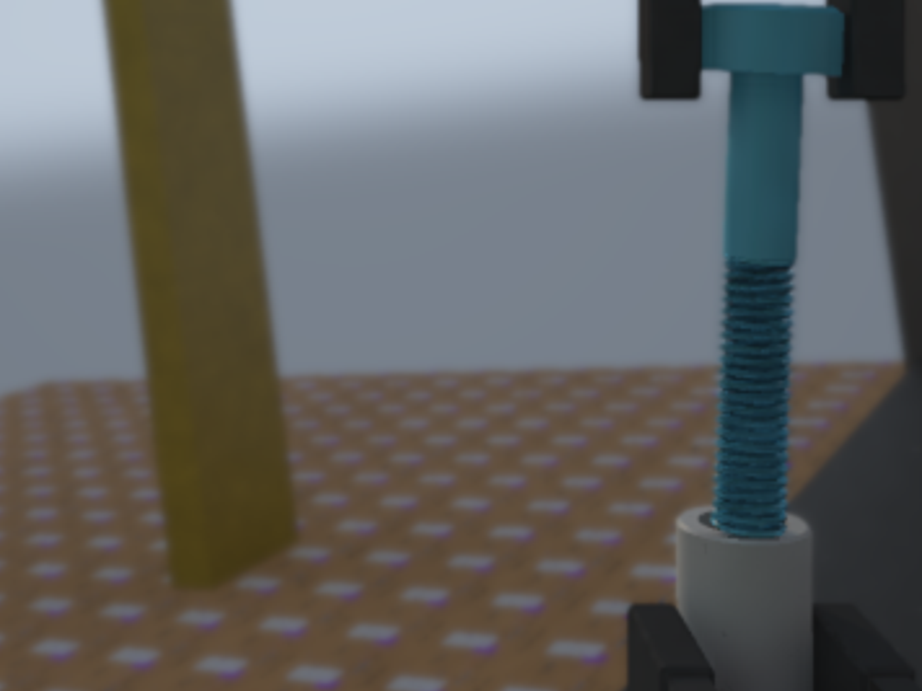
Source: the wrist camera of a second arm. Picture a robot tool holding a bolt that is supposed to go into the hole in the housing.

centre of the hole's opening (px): [742, 521]
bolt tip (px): [748, 527]
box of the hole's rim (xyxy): [698, 509, 788, 534]
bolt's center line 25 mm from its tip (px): [757, 292]
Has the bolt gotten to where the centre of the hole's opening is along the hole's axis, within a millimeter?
yes
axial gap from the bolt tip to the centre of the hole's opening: 0.3 mm
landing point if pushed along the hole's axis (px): [748, 530]
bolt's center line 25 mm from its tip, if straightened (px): [746, 291]
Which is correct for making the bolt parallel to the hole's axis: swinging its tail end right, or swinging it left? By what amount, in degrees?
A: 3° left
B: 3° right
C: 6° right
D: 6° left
A
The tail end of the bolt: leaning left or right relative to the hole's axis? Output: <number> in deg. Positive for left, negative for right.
-3
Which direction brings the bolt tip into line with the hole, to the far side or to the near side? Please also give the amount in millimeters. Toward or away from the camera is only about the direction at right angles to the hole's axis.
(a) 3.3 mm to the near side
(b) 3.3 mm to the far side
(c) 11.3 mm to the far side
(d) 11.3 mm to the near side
b
